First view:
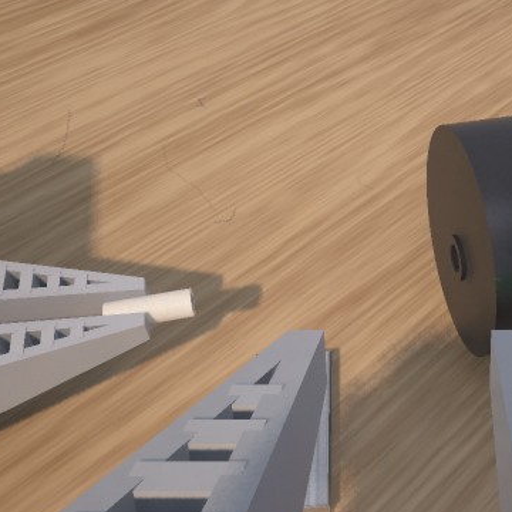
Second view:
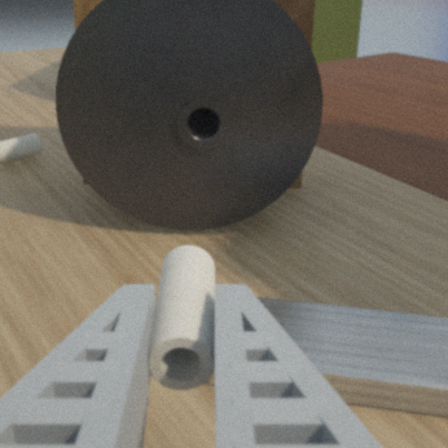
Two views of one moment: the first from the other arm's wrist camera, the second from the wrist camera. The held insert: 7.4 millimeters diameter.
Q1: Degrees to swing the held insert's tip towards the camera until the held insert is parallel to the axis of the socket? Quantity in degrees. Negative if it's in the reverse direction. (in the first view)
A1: 0
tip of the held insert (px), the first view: (192, 302)
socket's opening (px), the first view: (454, 258)
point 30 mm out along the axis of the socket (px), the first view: (349, 276)
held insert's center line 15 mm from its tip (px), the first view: (131, 312)
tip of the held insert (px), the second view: (188, 268)
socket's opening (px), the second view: (203, 124)
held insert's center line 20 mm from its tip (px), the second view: (181, 357)
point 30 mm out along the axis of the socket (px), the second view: (201, 165)
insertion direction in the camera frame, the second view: [0.00, -0.35, 0.94]
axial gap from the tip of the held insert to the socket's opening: 71.2 mm
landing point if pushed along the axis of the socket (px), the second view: (199, 126)
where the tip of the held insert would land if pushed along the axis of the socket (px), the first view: (453, 256)
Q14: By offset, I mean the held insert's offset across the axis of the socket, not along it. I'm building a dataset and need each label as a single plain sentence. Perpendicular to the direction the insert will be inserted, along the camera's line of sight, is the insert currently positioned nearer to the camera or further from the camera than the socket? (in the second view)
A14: It is positioned further from the camera.
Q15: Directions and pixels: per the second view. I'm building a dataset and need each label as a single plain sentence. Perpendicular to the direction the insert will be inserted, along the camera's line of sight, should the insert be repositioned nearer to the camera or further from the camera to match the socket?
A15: It should be repositioned nearer to the camera.
